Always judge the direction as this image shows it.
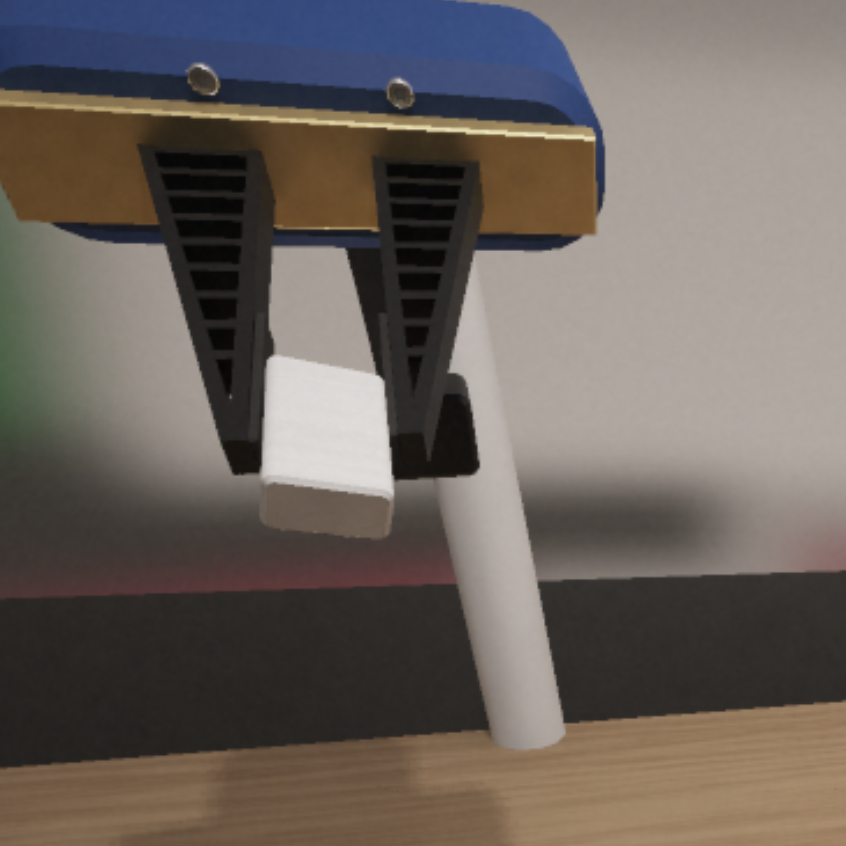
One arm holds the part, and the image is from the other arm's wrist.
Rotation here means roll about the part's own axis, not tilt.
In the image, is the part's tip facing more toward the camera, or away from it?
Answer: toward
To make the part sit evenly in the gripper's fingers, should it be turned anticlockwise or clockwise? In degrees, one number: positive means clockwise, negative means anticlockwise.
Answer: -16
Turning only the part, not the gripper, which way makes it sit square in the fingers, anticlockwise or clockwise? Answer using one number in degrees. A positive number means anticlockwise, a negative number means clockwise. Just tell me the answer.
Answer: 16
